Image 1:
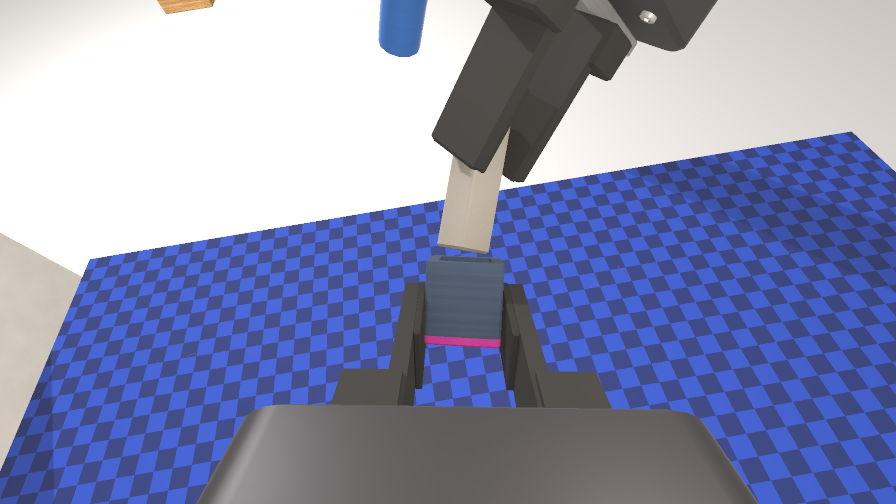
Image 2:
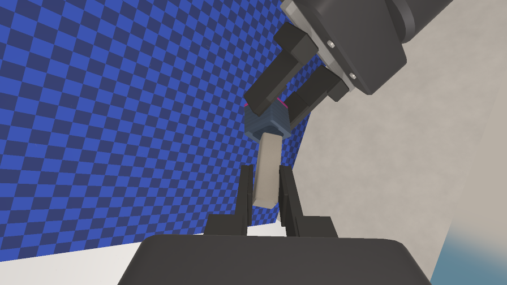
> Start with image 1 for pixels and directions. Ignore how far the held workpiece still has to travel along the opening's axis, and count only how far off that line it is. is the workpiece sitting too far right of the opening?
no

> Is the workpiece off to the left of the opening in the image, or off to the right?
It's off to the left.

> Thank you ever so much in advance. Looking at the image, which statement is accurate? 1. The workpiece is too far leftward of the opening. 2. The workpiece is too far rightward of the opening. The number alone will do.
1

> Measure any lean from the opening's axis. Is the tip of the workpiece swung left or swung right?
It's swung left.

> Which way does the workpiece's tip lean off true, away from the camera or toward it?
Toward

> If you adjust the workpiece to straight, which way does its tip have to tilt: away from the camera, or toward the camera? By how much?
Away from the camera, 5 degrees

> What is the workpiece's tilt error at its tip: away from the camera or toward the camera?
The tip is off by 5° toward the camera.
